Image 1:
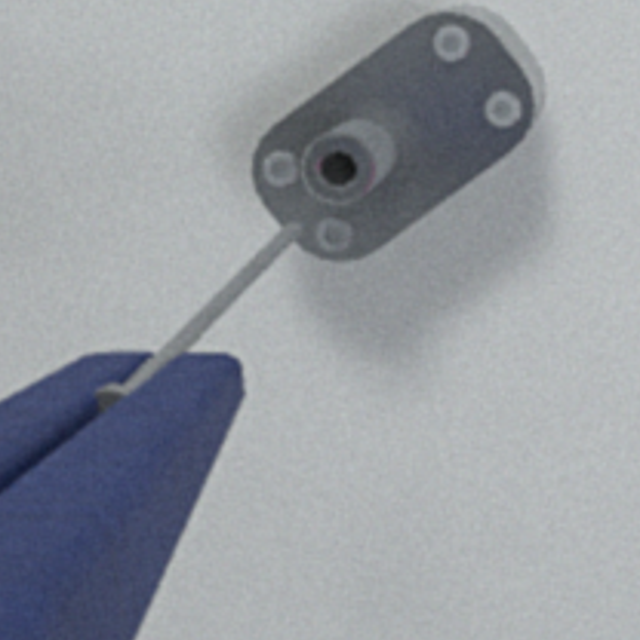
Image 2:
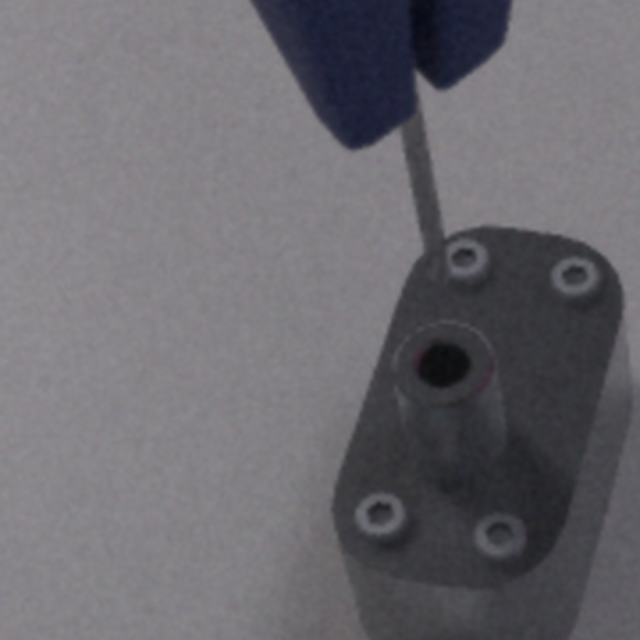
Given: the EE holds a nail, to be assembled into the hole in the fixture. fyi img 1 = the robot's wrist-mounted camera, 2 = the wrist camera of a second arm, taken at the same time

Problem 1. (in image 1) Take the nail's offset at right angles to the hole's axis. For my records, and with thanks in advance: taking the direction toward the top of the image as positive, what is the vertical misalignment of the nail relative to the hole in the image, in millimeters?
-3 mm

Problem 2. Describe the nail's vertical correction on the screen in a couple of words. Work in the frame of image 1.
Move it up

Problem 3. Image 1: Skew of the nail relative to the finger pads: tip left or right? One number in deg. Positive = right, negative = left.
0

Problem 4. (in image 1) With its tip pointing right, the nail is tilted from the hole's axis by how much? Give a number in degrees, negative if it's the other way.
5

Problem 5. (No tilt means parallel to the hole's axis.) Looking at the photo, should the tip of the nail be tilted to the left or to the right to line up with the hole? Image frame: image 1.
To the left.

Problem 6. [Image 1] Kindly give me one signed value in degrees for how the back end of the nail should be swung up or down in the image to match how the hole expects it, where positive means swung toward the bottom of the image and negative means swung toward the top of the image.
-7°

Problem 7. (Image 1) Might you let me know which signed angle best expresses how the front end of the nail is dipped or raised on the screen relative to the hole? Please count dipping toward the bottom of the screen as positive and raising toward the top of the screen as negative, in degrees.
-7°
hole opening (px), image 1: (337, 169)
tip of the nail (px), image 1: (300, 222)
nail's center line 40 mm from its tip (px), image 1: (155, 368)
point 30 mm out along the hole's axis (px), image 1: (274, 215)
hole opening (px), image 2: (443, 362)
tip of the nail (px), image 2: (442, 285)
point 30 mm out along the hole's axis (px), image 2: (407, 171)
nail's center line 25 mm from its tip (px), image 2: (416, 149)
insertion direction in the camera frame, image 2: [-0.02, 0.63, 0.78]
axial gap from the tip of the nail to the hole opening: 17 mm
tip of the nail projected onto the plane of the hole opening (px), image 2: (461, 390)
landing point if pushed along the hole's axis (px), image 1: (334, 195)
